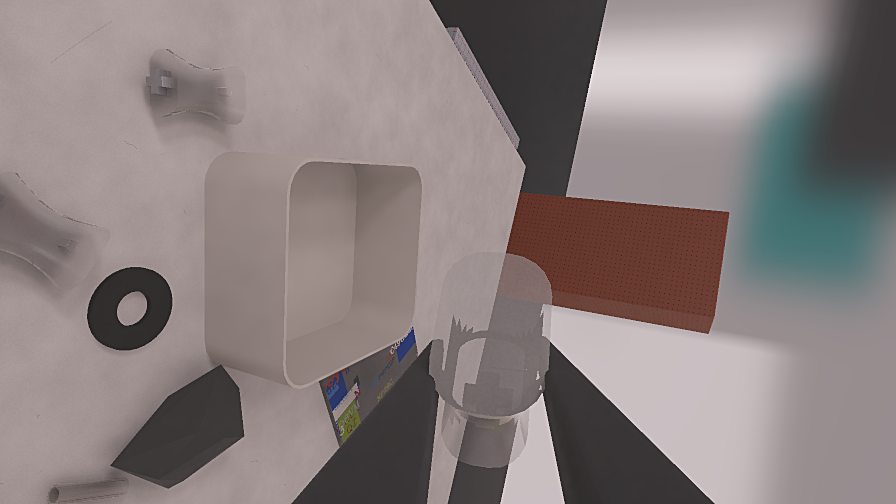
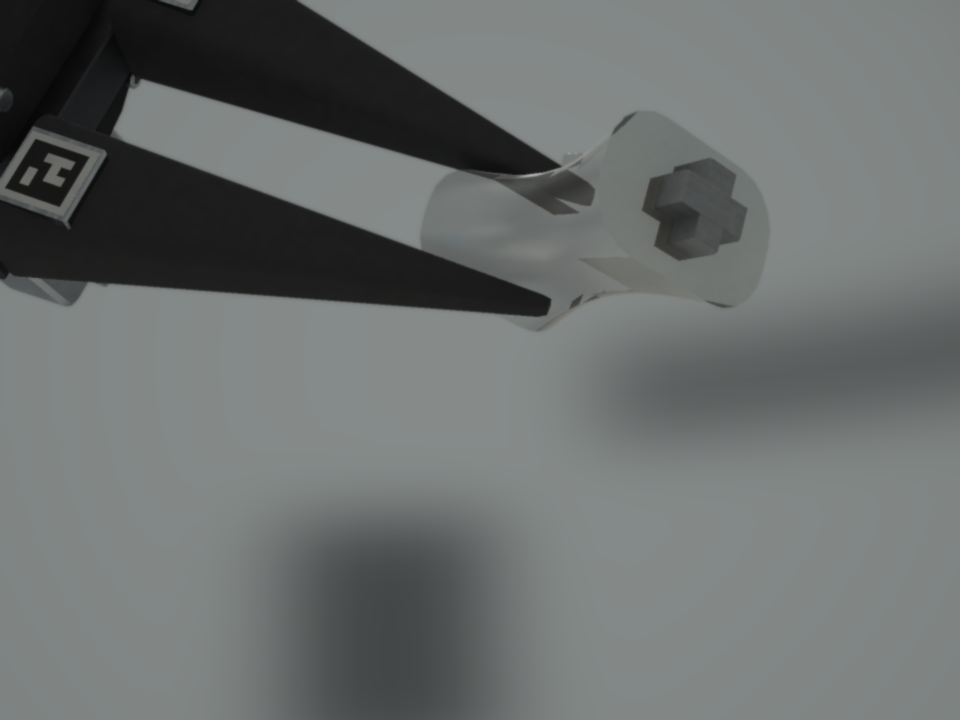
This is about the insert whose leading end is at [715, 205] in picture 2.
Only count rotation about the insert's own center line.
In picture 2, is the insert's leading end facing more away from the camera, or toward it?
toward

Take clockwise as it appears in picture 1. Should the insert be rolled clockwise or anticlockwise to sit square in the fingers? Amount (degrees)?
anticlockwise, 9 deg
